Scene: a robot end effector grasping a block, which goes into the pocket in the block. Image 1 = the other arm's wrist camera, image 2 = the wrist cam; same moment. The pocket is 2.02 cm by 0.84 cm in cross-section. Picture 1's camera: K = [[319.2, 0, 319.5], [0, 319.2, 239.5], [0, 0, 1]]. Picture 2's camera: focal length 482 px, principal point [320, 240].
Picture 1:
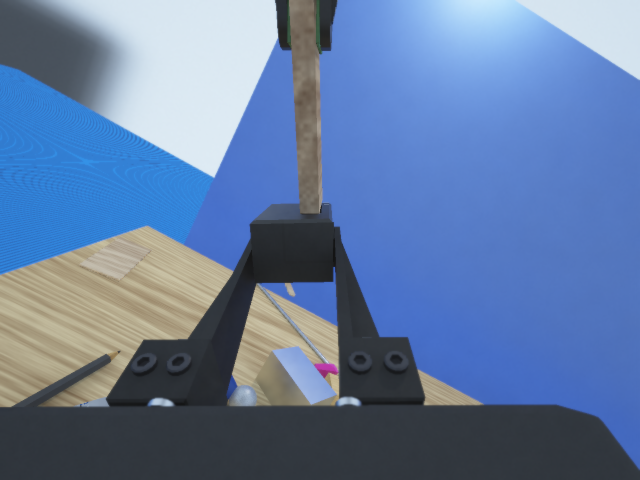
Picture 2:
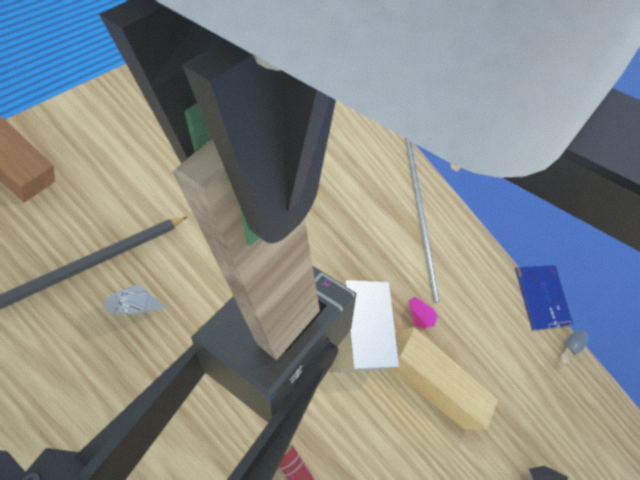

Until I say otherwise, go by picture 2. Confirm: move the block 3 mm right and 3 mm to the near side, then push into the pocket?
Not yet. That move goes the wrong way. Tilt the block's rear end 6° right and 7° to the far side, pivoting on its leading end. Turn it 3° counterclockwise, as seen from its rear end. Move the block 3 mm right and 3 mm to the far side. Then guide it straight in.
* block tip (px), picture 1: [311, 207]
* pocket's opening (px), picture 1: [312, 209]
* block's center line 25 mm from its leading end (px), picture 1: [309, 146]
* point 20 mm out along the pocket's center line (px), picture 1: [310, 162]
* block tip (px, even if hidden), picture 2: [288, 327]
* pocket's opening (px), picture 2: [297, 320]
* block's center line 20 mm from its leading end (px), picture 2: [280, 299]
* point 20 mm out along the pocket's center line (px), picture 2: [296, 283]
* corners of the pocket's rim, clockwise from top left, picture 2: [306, 291], [327, 305], [286, 352], [265, 336]
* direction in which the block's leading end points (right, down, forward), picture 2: [0.06, 0.53, 0.84]
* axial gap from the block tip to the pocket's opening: 2 mm
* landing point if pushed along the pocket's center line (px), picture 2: [289, 330]
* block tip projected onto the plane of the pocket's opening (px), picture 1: [312, 210]
